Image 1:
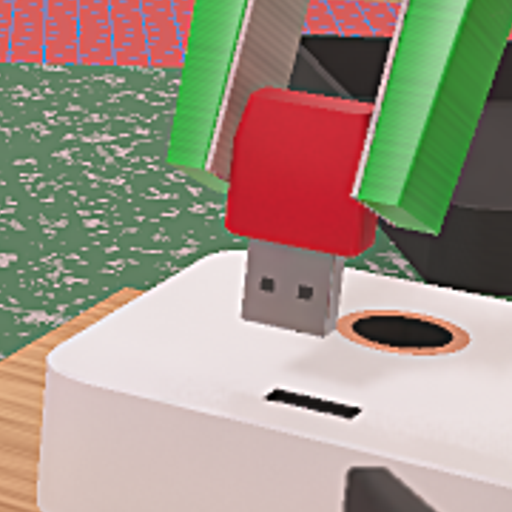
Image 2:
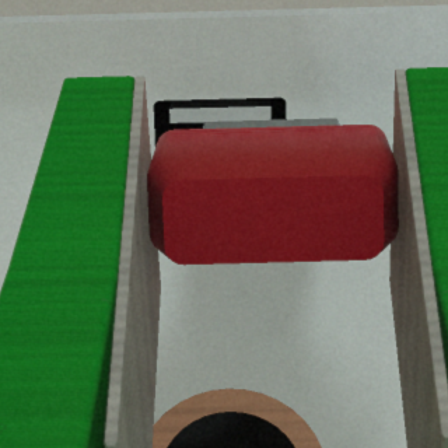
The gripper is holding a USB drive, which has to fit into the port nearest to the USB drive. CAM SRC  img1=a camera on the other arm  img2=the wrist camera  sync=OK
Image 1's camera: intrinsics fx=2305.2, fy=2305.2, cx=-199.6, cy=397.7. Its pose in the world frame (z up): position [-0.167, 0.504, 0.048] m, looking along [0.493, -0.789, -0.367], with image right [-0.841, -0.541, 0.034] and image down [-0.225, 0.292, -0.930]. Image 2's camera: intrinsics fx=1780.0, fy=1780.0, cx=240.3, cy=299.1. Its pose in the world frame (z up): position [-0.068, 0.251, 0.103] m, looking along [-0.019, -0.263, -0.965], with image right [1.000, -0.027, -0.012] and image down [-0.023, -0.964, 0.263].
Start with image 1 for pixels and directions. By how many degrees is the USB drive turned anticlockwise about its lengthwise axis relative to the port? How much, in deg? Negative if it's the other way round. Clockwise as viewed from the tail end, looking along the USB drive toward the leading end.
0

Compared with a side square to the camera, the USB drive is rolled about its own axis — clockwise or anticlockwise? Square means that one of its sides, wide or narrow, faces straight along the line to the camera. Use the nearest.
Clockwise

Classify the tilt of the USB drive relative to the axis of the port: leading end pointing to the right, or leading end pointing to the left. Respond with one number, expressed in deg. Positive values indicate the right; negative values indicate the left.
0

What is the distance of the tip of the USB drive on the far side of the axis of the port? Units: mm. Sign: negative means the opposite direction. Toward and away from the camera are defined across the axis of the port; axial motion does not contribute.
+1.7

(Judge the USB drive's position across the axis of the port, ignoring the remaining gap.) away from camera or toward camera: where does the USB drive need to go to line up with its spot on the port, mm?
toward camera, 1.7 mm
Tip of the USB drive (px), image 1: [287, 324]
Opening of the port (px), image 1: [312, 403]
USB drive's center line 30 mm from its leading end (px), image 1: [313, 105]
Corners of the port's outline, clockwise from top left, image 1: [261, 398], [275, 388], [364, 409], [351, 420]
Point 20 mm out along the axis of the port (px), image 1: [330, 262]
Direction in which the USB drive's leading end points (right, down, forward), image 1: [-0.03, 0.93, 0.37]
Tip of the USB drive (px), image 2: [271, 144]
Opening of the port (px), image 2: [220, 125]
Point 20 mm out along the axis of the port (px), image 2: [214, 165]
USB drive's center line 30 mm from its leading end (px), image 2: [273, 218]
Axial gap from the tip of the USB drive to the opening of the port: 10.2 mm
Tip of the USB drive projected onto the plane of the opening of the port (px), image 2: [271, 125]
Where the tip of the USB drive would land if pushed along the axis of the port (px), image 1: [279, 395]
